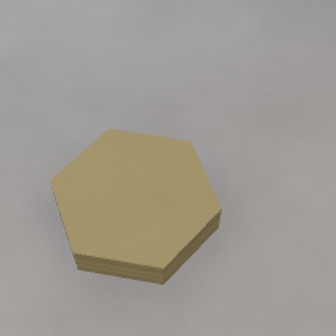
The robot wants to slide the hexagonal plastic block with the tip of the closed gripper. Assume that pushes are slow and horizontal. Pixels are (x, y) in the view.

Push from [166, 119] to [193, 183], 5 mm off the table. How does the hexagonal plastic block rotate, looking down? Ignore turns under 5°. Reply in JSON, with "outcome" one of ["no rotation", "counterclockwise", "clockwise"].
{"outcome": "clockwise"}
